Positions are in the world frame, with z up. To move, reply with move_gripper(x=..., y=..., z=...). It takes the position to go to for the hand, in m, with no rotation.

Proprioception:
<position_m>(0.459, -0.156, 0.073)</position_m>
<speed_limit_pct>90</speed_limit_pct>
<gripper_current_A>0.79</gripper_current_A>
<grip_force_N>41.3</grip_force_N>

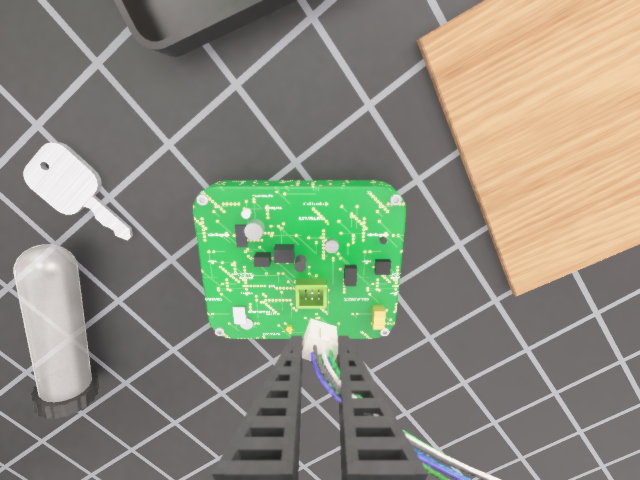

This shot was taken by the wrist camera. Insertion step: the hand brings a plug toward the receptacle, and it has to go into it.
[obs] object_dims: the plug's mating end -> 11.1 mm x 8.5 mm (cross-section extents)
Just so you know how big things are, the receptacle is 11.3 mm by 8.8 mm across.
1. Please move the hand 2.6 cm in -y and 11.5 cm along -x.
move_gripper(x=0.344, y=-0.182, z=0.073)
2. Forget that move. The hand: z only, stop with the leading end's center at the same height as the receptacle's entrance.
move_gripper(x=0.459, y=-0.156, z=0.053)
